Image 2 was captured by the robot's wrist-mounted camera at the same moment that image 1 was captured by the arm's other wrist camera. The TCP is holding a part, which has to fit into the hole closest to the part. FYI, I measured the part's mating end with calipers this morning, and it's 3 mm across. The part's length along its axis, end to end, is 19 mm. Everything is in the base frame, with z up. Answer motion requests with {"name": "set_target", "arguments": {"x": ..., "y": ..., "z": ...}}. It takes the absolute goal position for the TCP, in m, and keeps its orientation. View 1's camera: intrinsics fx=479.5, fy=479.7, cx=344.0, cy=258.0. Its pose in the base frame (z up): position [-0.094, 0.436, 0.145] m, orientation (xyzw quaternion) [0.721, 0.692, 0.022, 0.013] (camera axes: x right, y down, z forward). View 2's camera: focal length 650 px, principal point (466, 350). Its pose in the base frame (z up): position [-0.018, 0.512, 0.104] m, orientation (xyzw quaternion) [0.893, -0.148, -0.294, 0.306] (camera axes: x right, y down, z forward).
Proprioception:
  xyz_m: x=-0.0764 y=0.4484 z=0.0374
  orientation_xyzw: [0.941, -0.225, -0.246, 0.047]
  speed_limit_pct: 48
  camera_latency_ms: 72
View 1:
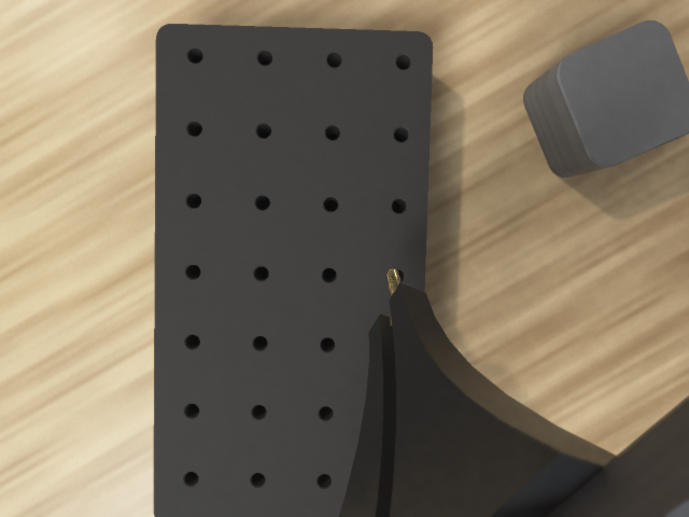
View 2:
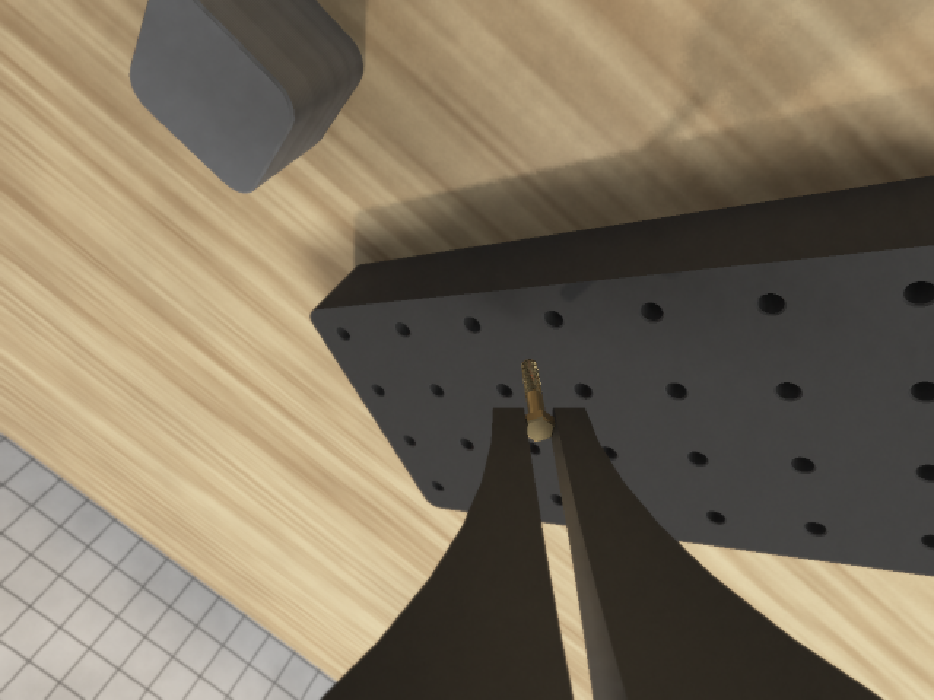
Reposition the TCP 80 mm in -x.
{"name": "set_target", "arguments": {"x": -0.1564, "y": 0.4484, "z": 0.0374}}

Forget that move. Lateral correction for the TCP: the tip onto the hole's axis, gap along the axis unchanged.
{"name": "set_target", "arguments": {"x": -0.0745, "y": 0.4507, "z": 0.0374}}

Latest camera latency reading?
72 ms
